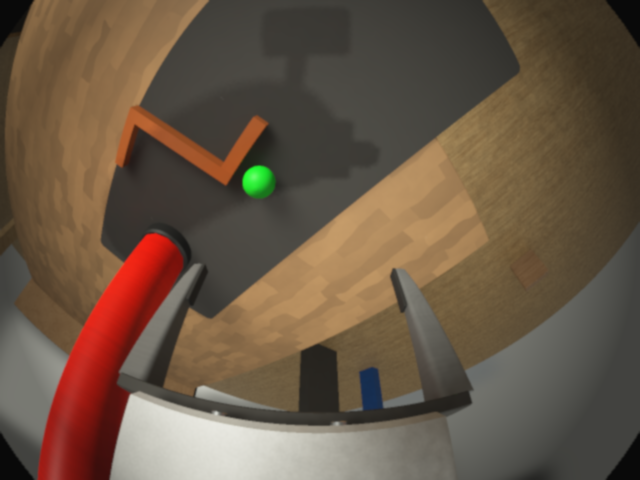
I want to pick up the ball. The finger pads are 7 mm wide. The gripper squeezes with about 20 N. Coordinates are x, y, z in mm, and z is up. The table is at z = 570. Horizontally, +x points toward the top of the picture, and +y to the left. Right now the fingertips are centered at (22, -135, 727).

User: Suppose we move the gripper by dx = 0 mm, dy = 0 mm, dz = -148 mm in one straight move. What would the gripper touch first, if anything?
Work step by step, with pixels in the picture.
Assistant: Path of the gripper's tip: (296, 271) to (307, 173)
Height above the table: 157 mm to 9 mm
After 123 mm, a finger hits the ball at (253, 185).
Answer: The ball
